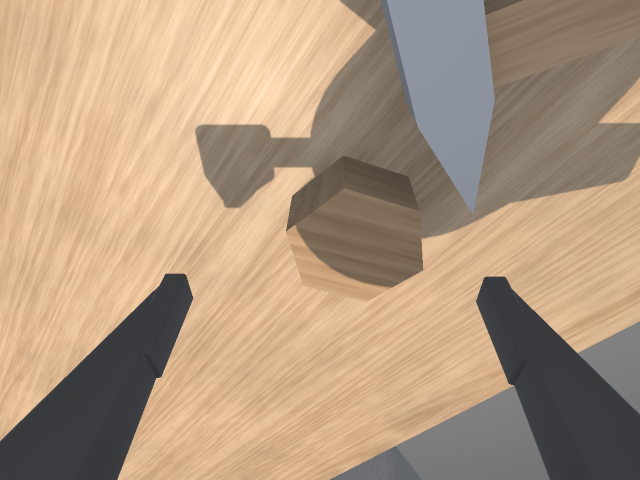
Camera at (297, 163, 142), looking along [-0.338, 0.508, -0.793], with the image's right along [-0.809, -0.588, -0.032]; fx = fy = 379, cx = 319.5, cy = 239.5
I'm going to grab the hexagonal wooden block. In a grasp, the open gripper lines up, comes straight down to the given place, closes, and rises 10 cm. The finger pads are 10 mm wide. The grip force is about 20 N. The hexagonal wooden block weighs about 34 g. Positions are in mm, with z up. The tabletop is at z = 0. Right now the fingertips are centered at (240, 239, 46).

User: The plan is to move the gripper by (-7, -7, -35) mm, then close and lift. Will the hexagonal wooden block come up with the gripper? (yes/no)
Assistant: yes

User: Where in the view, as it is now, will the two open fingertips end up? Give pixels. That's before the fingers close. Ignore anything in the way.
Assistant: (236, 226) and (477, 227)

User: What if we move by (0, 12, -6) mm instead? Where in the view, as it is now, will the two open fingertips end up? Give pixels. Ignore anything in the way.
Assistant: (181, 293) and (448, 296)

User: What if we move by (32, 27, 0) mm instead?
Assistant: (79, 290) and (359, 293)

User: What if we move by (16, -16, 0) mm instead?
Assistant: (166, 236) and (487, 238)
